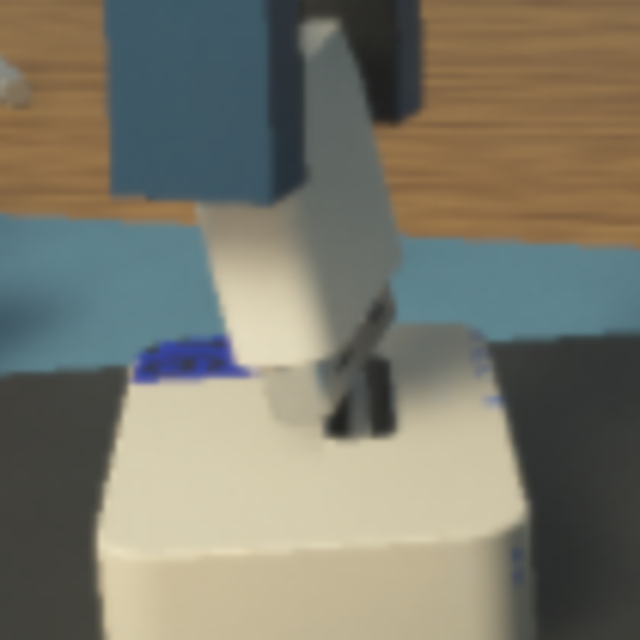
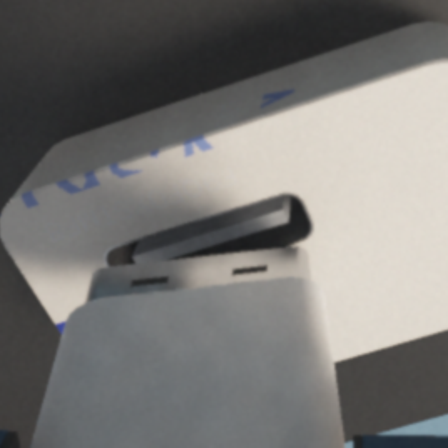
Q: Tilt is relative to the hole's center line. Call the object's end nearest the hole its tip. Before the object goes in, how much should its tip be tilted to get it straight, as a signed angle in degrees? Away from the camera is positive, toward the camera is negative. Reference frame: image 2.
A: +5.2°
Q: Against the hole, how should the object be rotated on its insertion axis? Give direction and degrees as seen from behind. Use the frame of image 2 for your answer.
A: Anticlockwise 19.7°
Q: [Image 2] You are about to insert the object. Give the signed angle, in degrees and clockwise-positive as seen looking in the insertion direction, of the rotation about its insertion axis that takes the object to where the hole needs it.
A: -19.7°
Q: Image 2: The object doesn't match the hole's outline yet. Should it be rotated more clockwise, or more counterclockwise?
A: It should be rotated more counterclockwise.
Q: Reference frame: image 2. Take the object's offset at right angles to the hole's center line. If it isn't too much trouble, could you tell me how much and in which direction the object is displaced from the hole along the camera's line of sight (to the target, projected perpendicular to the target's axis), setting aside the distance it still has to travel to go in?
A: 2.2 mm away from the camera
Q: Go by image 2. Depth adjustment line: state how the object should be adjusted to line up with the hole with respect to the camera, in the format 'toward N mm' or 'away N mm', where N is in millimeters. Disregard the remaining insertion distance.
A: toward 2.2 mm
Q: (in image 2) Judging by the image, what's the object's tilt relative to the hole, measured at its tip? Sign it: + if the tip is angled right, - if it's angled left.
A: -9.1°
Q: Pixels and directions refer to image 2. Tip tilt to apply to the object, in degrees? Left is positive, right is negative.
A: -9.1°
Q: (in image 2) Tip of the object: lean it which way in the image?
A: Right
